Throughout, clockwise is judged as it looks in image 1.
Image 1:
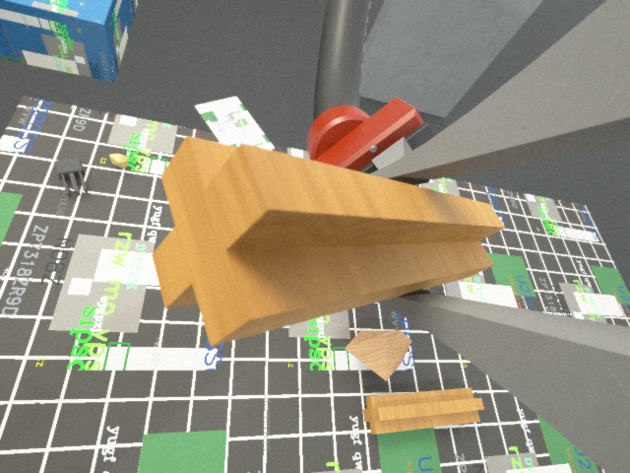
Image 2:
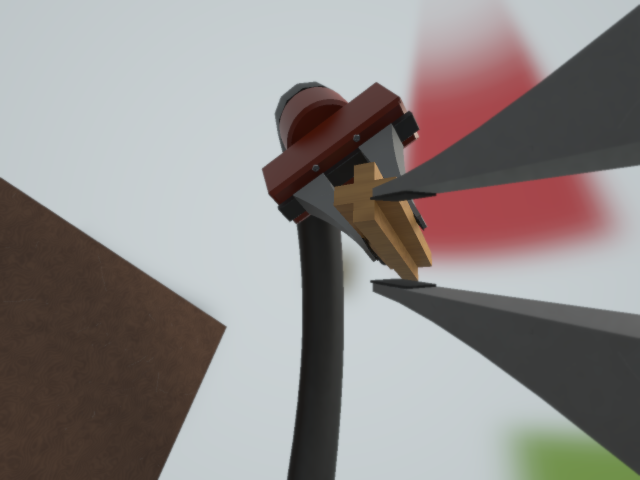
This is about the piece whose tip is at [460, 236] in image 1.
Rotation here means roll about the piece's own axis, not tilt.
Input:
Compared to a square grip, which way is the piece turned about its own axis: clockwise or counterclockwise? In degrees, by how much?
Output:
30.6 degrees counterclockwise
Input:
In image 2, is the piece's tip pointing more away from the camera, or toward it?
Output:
Toward
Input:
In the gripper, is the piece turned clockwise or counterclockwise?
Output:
Counterclockwise
